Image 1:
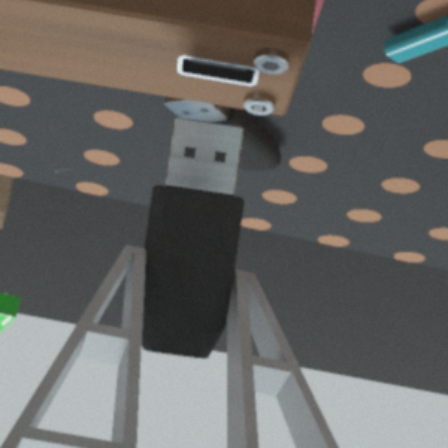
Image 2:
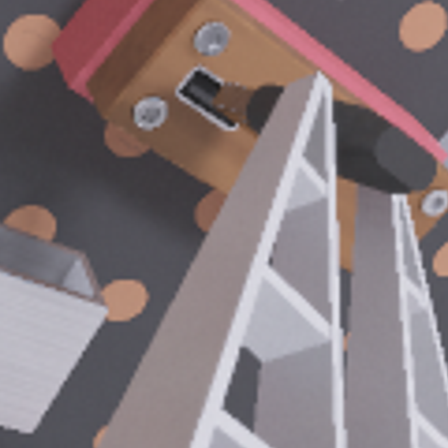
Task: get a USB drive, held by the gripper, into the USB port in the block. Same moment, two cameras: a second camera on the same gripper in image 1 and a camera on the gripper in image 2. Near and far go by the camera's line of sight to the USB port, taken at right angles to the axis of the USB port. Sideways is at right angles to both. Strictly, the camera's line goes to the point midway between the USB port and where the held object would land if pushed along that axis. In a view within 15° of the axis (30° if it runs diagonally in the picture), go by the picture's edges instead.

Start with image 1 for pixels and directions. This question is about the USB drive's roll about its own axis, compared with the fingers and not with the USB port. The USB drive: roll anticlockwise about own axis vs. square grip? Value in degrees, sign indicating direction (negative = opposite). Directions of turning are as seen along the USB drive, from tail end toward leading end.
+9
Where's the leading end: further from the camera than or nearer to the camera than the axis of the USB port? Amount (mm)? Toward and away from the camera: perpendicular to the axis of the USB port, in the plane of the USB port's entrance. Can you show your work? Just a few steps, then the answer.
Image 1: leading end at (209, 122), USB port at (217, 70)
Image 2: leading end at (243, 112), USB port at (215, 99)
Let g be the gap along the axis, d the offset away from image 1's camera, and s the offset to the right in image 1
s ≈ -0.1 mm
In image 1 it looks 9.0 mm out along the axis: 0.88 g + 0.48 d = 9.0
In image 2 it looks 2.5 mm across the axis (right is positive): 0.95 d - 0.3 s = 2.5
Solving: g = 8.8 mm, d = 2.6 mm
=> Further, 2.6 mm
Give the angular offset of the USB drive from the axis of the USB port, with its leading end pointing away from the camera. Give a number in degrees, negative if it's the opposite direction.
-21
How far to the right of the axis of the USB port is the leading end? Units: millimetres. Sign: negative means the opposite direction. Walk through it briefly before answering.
Leading end at (209, 122), USB port at (217, 70)
Gap along the axis ≈ 8.8 mm
Pushed straight in, it lands at (216, 77)
Its miss has a component of 0.5 px to the left
Scale that way ≈ 5.69 px/mm
Offset = 0.5 / 5.69 = 0.1 mm
=> -0.1
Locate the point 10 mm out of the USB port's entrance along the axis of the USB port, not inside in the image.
(209, 122)
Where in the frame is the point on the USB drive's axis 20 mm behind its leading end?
(192, 236)
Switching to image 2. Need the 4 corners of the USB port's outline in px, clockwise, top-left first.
(198, 67), (251, 105), (231, 129), (177, 92)
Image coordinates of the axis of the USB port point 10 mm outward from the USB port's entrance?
(235, 127)
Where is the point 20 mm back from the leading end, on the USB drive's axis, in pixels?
(315, 133)
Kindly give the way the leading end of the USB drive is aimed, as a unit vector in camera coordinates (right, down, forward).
[-0.62, -0.15, 0.77]
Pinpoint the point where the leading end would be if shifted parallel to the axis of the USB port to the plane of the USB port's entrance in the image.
(225, 87)
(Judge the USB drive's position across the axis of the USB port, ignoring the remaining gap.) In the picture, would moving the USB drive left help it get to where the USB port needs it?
Yes
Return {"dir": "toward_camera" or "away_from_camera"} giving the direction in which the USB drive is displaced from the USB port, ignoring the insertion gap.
{"dir": "toward_camera"}
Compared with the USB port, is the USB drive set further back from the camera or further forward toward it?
Further forward
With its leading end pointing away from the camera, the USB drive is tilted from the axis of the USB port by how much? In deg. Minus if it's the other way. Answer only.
+7
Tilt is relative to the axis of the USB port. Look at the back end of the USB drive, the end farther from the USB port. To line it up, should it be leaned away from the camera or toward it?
Away
